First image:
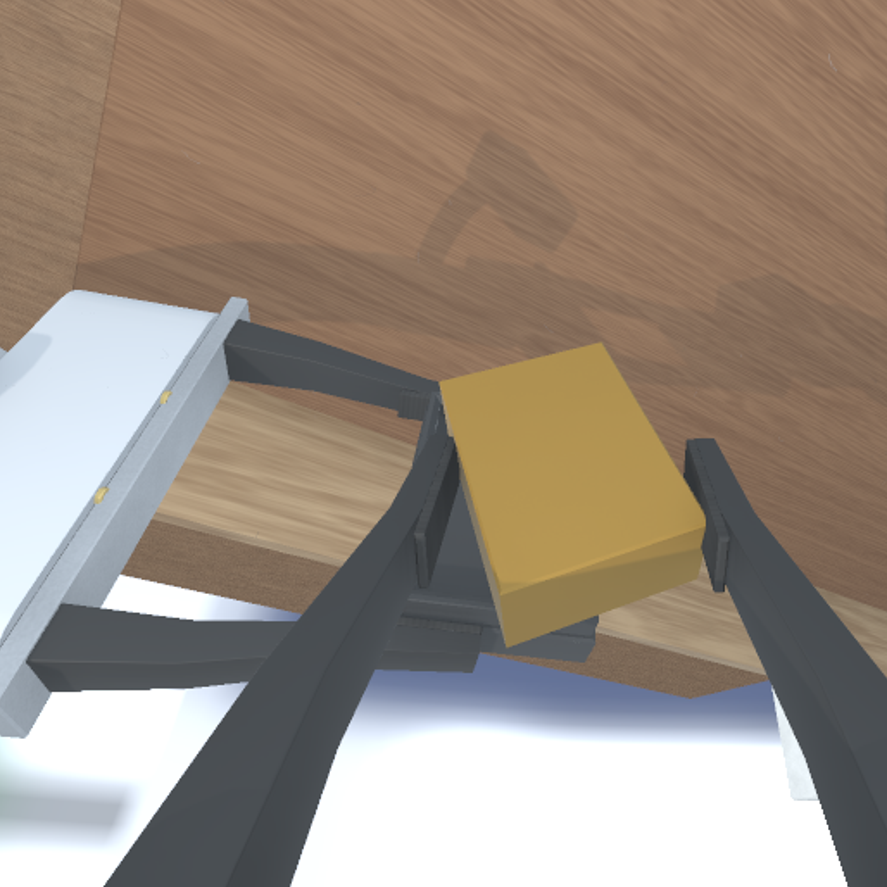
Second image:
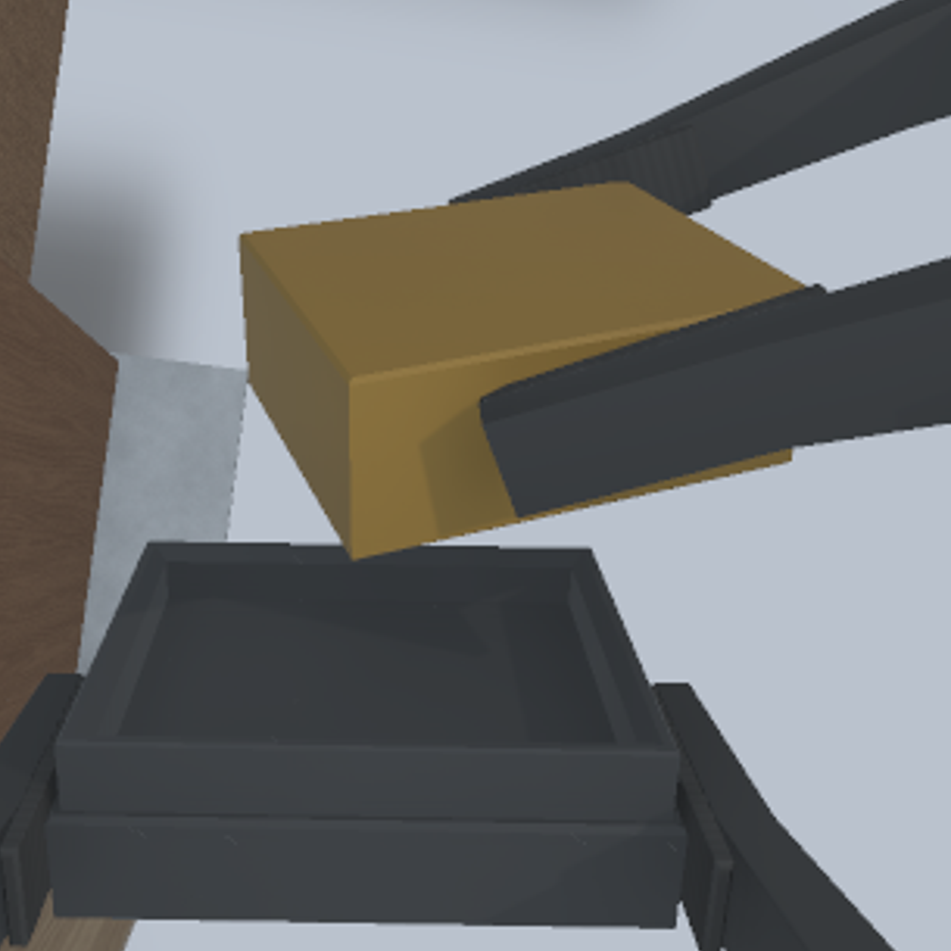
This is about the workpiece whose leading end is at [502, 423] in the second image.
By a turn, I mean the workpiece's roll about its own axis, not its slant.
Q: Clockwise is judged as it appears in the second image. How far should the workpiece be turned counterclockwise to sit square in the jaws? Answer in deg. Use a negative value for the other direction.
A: -20
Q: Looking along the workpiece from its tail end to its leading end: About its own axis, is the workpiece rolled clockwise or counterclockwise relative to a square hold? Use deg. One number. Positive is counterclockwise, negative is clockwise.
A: 20
